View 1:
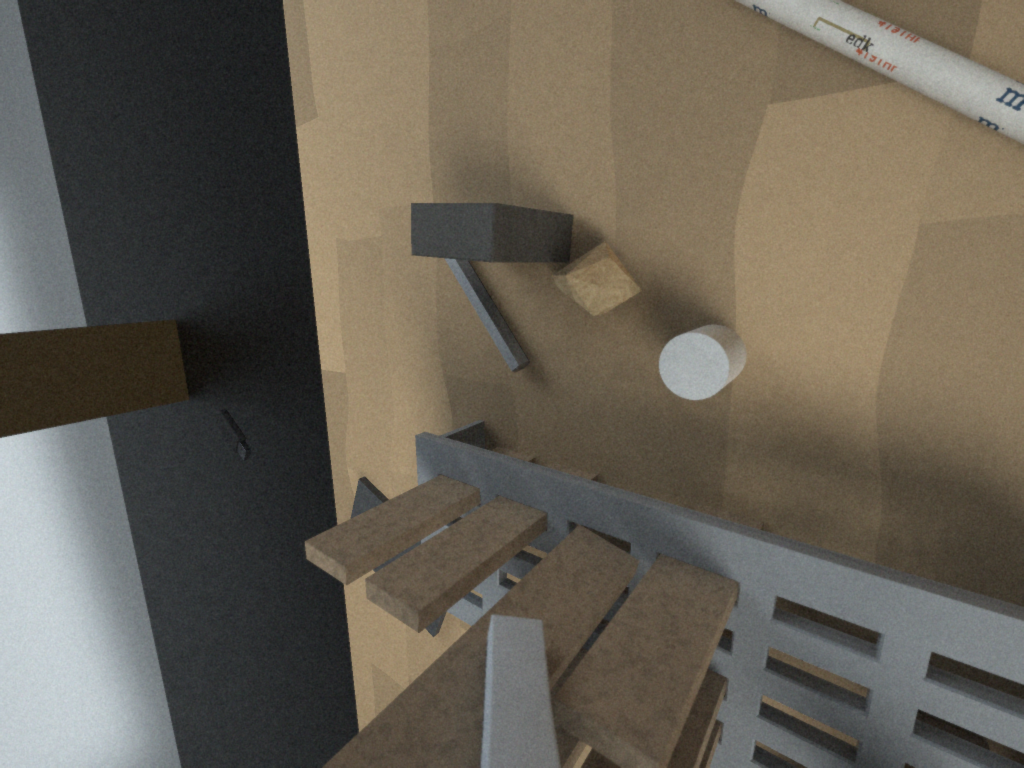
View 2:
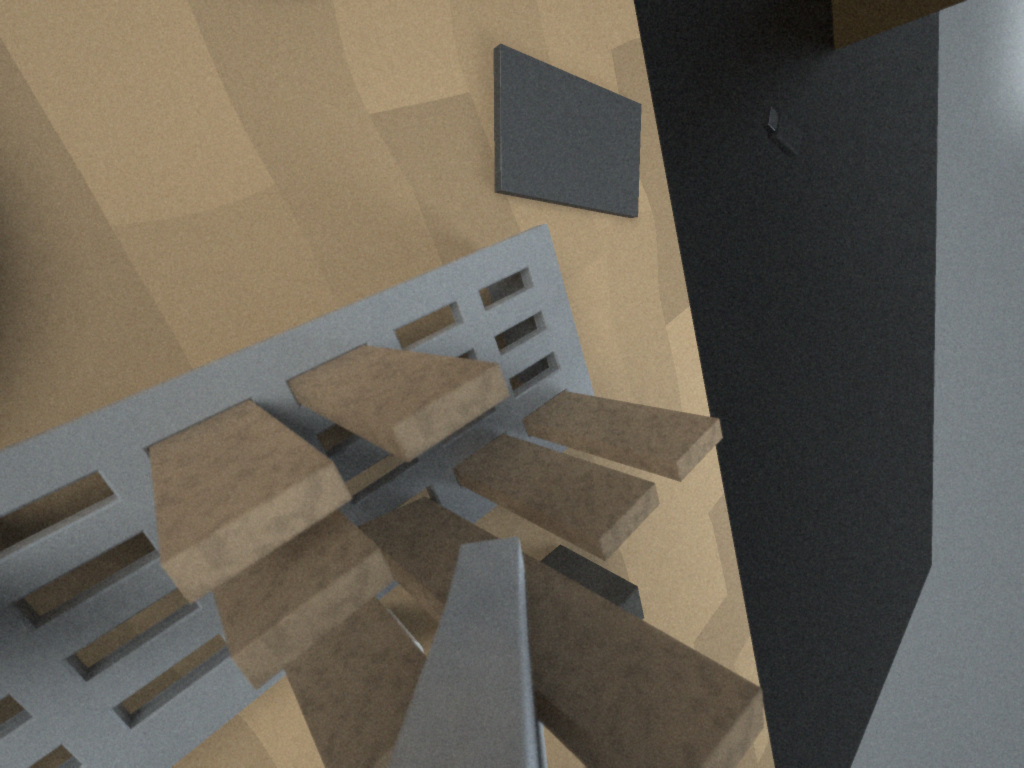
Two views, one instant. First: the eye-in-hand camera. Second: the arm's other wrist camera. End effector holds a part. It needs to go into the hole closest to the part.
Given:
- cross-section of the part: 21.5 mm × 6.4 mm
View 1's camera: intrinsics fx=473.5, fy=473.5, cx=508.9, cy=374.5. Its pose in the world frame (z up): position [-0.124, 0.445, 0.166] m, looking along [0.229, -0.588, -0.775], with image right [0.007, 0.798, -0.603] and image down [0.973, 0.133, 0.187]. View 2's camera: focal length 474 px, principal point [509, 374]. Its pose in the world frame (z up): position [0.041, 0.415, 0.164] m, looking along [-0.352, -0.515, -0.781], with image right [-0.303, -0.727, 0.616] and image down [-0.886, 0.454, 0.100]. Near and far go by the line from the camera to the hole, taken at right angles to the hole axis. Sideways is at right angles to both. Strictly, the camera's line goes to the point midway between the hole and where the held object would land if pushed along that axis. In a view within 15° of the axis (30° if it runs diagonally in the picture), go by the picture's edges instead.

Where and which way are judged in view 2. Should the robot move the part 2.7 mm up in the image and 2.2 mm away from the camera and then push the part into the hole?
No. Swing the part's rear end 2° away from the camera, pivoting on its tip. Turn it 13° counterclockwise, as seen from its rear end. Then make that move, and push it straight in.
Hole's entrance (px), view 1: [597, 542]
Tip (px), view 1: [606, 549]
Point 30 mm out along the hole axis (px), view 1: [548, 592]
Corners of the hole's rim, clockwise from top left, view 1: [568, 521], [630, 544], [629, 563], [568, 540]
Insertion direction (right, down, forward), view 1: [0.60, -0.19, 0.78]
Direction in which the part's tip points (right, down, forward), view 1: [0.61, -0.22, 0.76]
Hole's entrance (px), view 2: [404, 516]
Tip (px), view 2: [394, 520]
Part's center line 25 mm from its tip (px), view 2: [436, 551]
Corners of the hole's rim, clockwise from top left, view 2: [367, 530], [431, 485], [439, 503], [377, 549]
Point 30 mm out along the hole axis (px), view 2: [459, 556]
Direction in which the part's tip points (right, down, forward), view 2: [-0.61, -0.06, 0.79]
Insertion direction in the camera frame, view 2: [-0.62, -0.10, 0.78]
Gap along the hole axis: 0.3 mm
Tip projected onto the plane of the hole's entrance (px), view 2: [394, 520]
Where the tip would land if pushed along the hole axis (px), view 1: [606, 548]
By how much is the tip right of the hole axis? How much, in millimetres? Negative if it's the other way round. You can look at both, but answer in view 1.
3.4
